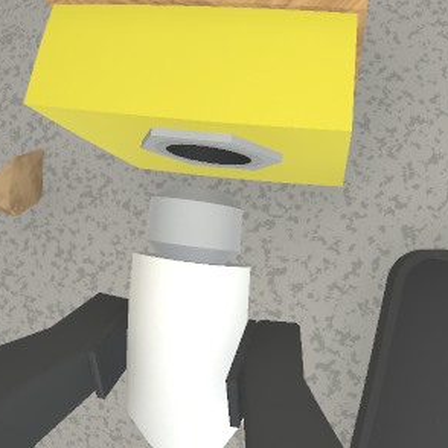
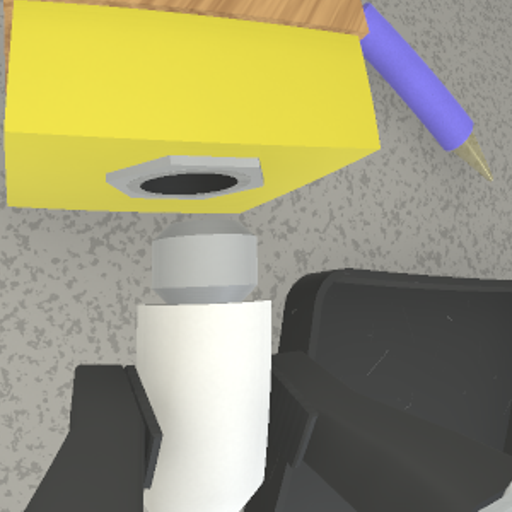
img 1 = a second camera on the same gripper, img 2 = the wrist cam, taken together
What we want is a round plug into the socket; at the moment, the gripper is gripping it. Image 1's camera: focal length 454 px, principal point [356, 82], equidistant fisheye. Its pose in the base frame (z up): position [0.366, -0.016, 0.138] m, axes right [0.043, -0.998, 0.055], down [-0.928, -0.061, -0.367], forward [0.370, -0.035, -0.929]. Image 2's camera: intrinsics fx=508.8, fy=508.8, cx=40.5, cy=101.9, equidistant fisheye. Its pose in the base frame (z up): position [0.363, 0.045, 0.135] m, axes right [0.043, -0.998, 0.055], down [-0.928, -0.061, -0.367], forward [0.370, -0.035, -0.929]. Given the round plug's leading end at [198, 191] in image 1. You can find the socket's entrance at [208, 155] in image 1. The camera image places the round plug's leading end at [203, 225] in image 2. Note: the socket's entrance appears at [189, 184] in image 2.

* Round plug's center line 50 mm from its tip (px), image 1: [185, 427]
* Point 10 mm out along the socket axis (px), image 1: [203, 200]
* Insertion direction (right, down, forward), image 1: [0.04, -0.93, 0.37]
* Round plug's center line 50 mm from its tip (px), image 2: [195, 494]
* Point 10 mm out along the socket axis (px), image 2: [190, 236]
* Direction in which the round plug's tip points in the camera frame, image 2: [0.04, -0.93, 0.37]
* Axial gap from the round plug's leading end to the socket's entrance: 8.7 mm
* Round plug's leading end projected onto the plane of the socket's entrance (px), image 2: [202, 177]
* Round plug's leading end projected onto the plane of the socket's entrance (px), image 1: [203, 149]
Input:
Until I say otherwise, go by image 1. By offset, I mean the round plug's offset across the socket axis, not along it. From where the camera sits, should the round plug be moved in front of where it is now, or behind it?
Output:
behind
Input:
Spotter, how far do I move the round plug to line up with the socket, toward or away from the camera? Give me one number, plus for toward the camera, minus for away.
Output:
-5.8 mm
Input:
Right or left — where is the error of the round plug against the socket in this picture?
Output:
Left
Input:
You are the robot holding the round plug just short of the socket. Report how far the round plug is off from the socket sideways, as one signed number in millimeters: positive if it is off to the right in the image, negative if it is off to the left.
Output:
-1.2 mm
